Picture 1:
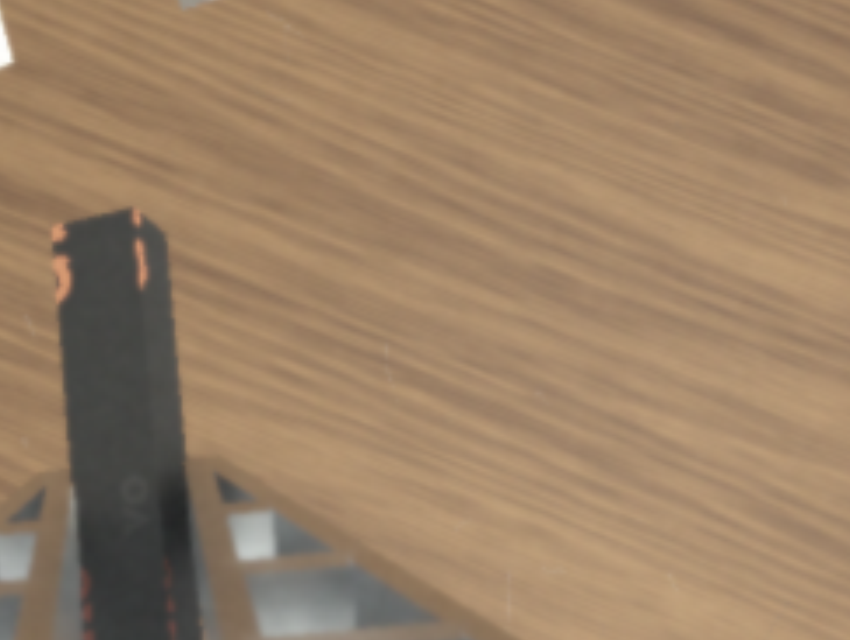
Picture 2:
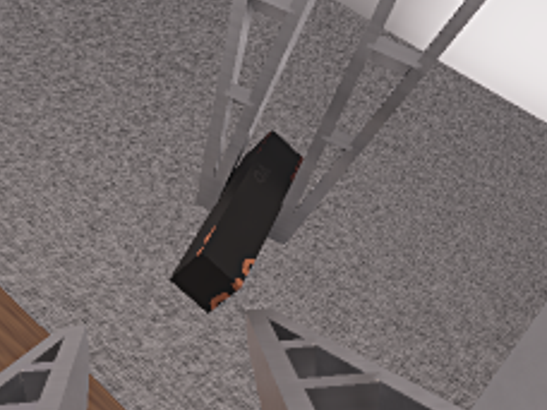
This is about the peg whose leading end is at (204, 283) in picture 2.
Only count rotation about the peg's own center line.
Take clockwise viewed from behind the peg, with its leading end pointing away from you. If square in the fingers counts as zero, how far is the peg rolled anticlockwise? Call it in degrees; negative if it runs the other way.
20.8

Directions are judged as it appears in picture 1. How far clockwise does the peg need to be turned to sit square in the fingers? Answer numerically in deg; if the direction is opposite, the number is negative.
20.8

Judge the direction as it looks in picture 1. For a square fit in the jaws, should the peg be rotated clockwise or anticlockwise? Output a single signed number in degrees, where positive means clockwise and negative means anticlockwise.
20.8
